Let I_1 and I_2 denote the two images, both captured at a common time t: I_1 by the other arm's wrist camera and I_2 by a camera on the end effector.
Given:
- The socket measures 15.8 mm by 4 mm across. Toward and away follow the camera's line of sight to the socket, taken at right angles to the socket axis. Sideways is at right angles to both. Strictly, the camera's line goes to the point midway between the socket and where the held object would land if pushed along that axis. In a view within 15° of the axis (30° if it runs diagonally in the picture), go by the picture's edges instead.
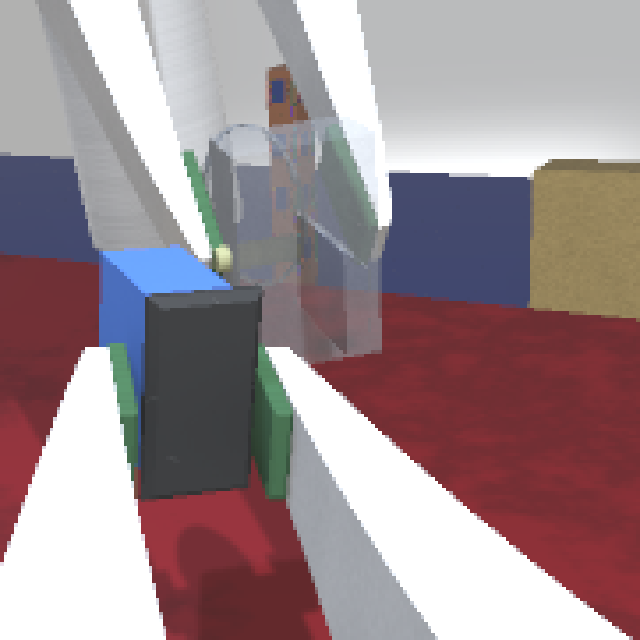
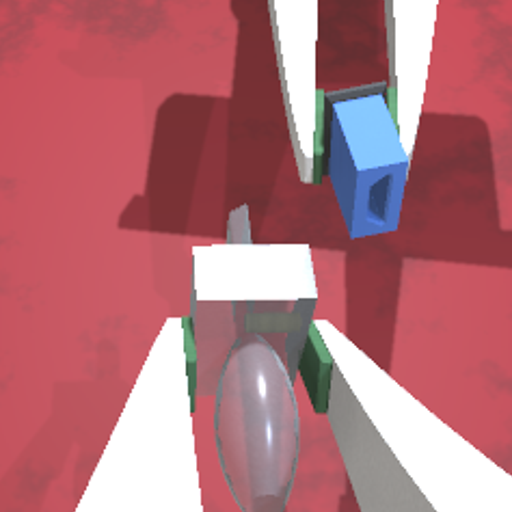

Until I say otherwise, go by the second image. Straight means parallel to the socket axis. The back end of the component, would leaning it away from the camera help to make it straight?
Yes
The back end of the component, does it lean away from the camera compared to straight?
No
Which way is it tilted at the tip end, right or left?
right
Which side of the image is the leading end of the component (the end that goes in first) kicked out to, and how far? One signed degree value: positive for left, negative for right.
-5.7°
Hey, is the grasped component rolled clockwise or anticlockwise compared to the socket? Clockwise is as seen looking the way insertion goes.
Clockwise
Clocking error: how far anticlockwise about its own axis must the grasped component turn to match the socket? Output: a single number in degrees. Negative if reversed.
7.9
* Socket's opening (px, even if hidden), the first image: (138, 331)
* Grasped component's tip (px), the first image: (357, 303)
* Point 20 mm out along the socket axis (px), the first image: (94, 285)
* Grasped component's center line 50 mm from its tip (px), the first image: (250, 203)
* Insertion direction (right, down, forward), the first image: [0.25, 0.37, -0.90]
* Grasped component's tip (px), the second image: (235, 227)
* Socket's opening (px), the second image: (378, 201)
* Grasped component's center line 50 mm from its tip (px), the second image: (256, 430)
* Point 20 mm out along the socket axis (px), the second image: (405, 273)
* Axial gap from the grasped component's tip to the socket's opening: 0.3 mm
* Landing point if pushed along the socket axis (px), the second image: (235, 226)
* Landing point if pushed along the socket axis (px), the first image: (358, 303)
